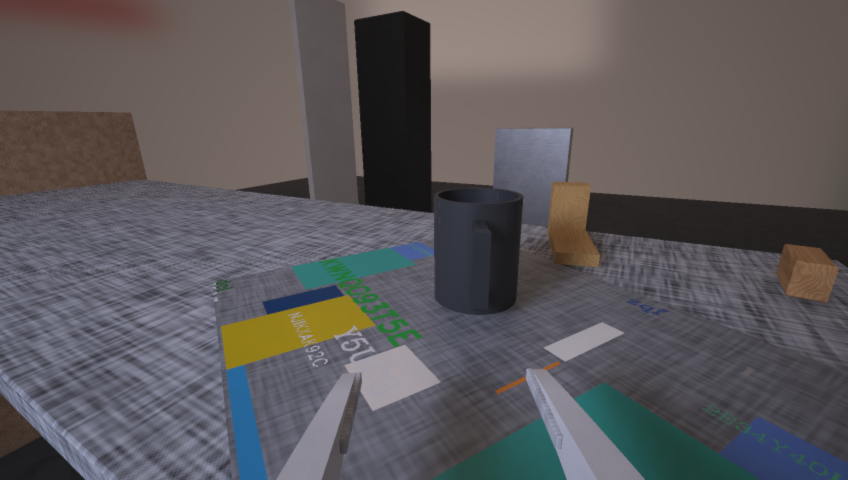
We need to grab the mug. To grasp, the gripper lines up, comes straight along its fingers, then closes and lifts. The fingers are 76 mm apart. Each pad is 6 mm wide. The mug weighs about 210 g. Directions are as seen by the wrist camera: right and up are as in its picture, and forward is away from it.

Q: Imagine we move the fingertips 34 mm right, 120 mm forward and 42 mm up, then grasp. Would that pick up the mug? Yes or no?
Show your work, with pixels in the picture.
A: Open fingertips: (430, 267) and (526, 265)
Their height above the table: 44 mm
Way in: clear.
The fingers overlap it by 27 mm from their tips.
Width at the pads: 12 mm
Once gripped, the pads press on it head-on.
Weight: about 210 g
Center of mass: (476, 256)
The pads can hold that.
Answer: Yes

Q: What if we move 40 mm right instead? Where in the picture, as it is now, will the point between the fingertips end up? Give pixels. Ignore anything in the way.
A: (531, 375)

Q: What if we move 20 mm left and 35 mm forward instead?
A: (404, 352)

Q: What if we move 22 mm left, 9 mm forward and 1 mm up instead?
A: (398, 366)
